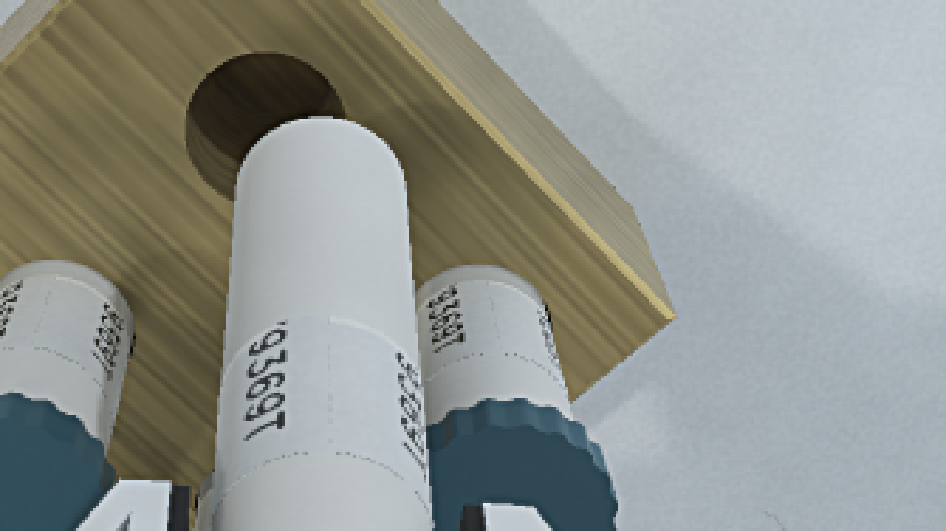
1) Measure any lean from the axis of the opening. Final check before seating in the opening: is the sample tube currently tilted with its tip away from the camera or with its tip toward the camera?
It is tilted with its tip 8° toward the camera.
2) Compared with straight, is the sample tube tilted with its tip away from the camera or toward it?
It's tilted with its tip toward the camera.
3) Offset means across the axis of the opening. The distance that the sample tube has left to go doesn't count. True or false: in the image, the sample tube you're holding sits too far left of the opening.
False
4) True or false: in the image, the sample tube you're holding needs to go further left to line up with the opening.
True
